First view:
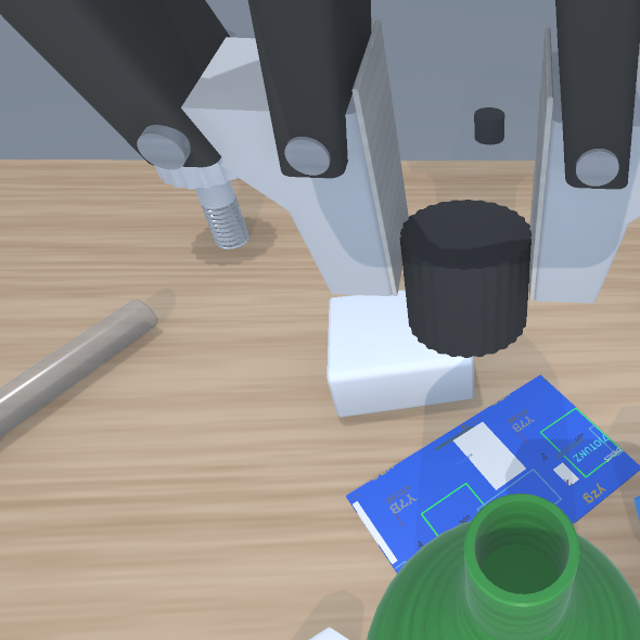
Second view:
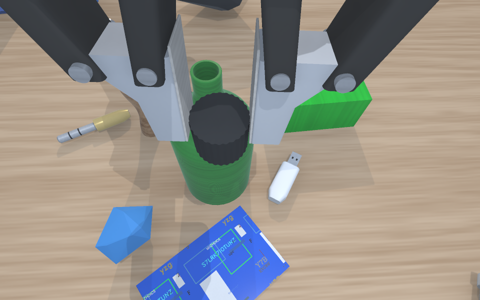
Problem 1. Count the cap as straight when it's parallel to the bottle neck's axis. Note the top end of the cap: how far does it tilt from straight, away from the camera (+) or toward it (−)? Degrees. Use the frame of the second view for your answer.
-4°
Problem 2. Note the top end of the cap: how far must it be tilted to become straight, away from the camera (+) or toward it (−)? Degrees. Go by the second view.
4°
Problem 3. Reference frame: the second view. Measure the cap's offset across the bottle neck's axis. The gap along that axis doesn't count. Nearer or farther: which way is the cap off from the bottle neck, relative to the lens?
Nearer
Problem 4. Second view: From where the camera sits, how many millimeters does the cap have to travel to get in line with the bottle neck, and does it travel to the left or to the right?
3.4 mm, to the left
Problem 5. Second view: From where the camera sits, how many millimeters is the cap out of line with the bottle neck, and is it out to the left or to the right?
3.4 mm, to the right
